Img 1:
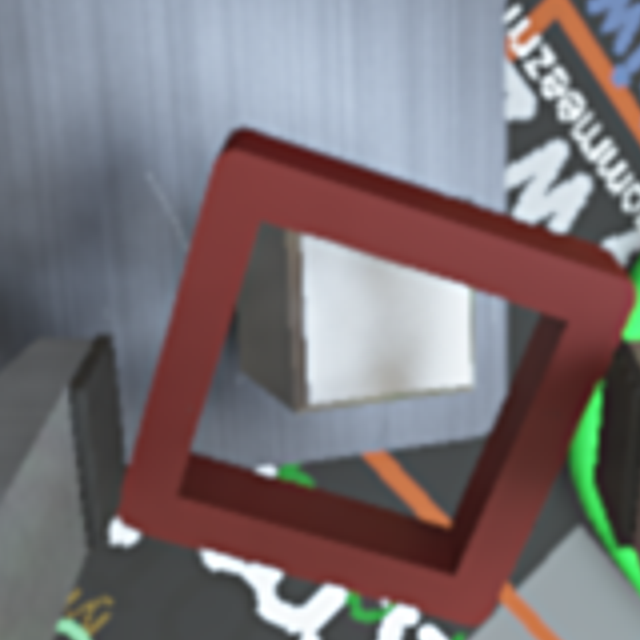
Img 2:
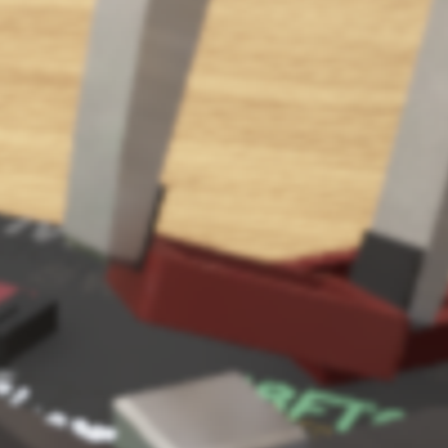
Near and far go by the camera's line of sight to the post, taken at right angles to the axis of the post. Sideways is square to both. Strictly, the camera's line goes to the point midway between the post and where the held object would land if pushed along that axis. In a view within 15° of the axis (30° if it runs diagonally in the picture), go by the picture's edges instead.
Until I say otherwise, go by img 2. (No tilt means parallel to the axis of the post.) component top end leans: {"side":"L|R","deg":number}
{"side":"R","deg":14}
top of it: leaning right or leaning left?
right
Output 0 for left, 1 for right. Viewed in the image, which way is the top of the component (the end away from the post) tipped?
1
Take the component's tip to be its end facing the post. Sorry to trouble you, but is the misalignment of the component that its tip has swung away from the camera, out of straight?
No
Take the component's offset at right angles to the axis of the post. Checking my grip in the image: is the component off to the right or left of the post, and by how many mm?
Right, 5.0 mm
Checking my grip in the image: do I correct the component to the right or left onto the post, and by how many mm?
Left, 5.0 mm
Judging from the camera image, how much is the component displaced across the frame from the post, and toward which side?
5.0 mm toward the right
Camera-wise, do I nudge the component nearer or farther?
nearer
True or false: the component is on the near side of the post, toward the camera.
False
